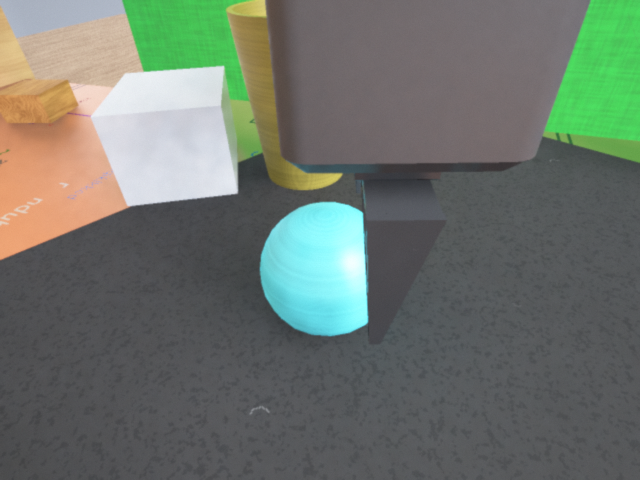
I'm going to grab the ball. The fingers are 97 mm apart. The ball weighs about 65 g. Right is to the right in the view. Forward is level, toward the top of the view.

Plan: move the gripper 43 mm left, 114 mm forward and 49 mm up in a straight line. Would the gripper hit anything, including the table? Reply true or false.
true
